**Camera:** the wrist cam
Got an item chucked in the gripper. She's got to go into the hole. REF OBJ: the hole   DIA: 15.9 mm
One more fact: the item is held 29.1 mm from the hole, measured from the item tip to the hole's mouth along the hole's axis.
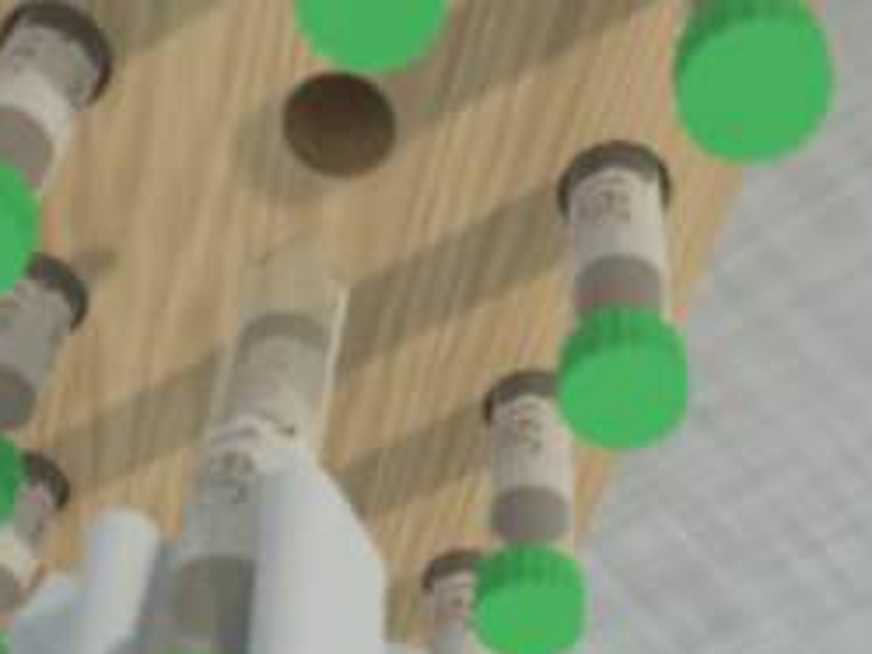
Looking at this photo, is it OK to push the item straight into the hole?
Yes. It's lined up and straight, so slide it straight in.
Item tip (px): (305, 243)
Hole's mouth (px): (338, 125)
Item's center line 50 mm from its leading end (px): (248, 508)
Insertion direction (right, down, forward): [0.10, -0.71, 0.70]
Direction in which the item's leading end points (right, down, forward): [0.10, -0.71, 0.70]
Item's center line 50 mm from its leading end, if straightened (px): (247, 507)
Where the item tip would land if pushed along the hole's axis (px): (330, 130)
